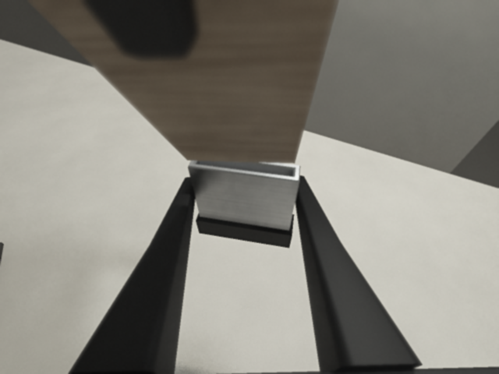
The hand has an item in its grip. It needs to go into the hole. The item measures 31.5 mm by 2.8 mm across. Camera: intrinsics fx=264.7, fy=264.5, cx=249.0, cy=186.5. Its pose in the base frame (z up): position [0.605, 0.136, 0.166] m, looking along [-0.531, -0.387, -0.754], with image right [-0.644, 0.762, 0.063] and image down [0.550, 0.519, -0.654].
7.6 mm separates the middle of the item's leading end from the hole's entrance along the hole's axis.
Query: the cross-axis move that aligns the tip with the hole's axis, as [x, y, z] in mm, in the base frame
[-4.0, -2.1, 0.0]

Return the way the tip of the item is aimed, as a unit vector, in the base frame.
[-0.45, -0.20, -0.87]

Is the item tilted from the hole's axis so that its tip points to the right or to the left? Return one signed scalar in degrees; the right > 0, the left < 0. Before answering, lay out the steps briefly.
Tip at [240, 157]
30 mm back along its center line: [220, 103]
If it were straight, that would be at [236, 49]
The difference has a component of 15.9 px to the left
At about 5.18 px/mm, that's 15.9 / 5.18 = 3.1 mm
Its back end leans asin(3.1 / 30) = 6° that way, so its tip points to the right
=> +6

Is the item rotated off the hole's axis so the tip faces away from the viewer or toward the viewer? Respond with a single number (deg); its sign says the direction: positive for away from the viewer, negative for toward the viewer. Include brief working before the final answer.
If it were straight, the item would be seen about 48° from end-on
It's seen about 20° from end-on
Its back end leans 48 - 20 = 28° toward the viewer, so its tip points away from the viewer
=> +28

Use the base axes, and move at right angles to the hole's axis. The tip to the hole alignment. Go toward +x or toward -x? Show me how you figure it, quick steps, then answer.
Move to the right ≈ 1.1 mm, along [-0.67, 0.74, 0.06]
Move away from the viewer ≈ 4.4 mm, along [-0.74, -0.67, -0.01]
x: 1.1 × -0.67 + 4.4 × -0.74 = -4.0 mm
=> -x

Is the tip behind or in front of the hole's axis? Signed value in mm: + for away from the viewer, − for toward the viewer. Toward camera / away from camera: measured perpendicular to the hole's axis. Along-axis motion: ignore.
-4.4

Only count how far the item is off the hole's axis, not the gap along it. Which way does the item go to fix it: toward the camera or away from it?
Away from the camera, 4.4 mm.

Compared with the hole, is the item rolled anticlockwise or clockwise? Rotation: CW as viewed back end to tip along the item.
anticlockwise
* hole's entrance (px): [244, 165]
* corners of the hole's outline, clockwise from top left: [198, 156], [293, 168], [293, 175], [195, 162]
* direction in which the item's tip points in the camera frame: [0.09, 0.22, 0.97]
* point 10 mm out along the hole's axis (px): [243, 141]
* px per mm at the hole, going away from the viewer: 2.2
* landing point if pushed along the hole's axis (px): [240, 175]
